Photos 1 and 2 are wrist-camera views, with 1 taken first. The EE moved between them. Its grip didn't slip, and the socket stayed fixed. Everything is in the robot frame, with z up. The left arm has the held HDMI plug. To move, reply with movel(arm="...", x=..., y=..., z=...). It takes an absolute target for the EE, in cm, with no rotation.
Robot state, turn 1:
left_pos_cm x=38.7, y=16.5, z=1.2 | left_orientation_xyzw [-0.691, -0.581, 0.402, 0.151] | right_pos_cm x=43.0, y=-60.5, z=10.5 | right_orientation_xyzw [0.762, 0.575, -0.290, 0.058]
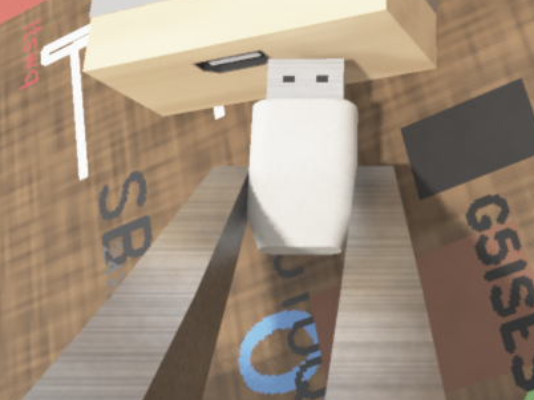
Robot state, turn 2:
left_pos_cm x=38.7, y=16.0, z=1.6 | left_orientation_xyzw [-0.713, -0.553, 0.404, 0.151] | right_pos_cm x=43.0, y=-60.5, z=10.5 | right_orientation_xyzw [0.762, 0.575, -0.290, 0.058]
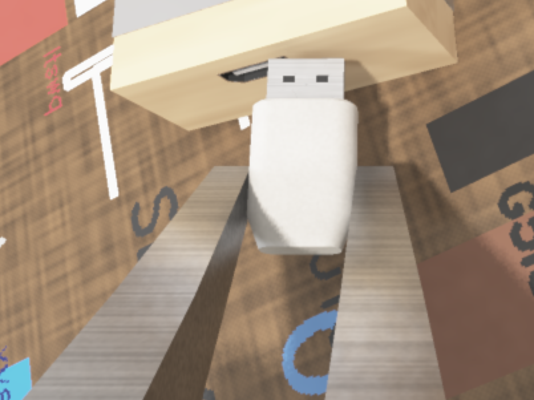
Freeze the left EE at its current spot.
movel(arm="left", x=38.7, y=16.0, z=1.6)
